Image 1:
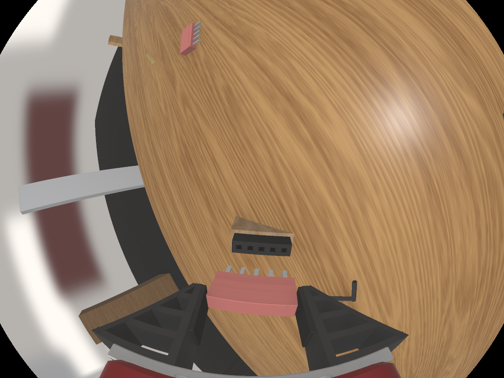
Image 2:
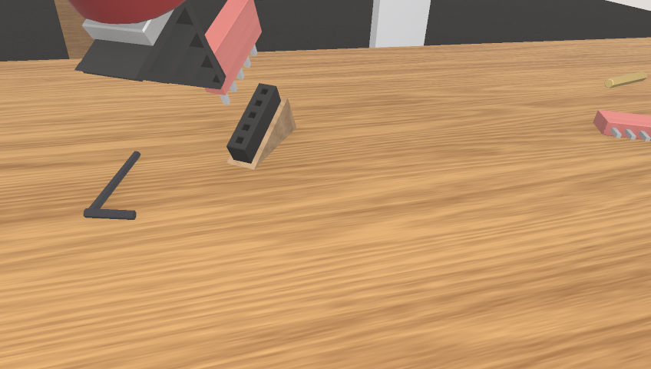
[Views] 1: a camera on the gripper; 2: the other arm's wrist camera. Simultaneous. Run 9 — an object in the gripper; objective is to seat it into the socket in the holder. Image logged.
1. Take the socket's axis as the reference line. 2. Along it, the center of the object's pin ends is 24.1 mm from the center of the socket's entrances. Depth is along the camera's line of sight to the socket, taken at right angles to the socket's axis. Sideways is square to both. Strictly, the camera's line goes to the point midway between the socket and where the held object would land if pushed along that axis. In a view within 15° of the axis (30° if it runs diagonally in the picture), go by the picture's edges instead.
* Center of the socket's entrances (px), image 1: [261, 249]
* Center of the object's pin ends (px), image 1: [256, 270]
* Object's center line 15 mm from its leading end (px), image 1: [254, 287]
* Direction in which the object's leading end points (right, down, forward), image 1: [0.12, -0.22, 0.97]
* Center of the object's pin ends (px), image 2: [241, 77]
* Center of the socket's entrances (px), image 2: [252, 114]
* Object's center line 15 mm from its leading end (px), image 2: [232, 51]
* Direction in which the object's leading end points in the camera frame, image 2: [0.10, 0.54, 0.83]
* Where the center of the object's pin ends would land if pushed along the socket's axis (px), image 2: [254, 111]
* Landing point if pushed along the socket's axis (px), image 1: [258, 248]
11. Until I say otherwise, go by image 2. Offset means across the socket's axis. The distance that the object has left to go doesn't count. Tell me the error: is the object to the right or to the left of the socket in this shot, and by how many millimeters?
To the right, 2 millimeters
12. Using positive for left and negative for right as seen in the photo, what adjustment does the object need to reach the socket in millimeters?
+2 mm
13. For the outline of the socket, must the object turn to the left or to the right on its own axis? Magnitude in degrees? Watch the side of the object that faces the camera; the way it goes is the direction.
1° left
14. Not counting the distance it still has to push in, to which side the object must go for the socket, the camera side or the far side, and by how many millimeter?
To the camera side, 1 mm.
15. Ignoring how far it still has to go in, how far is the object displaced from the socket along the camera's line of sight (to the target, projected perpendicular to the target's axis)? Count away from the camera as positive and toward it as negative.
+1 mm
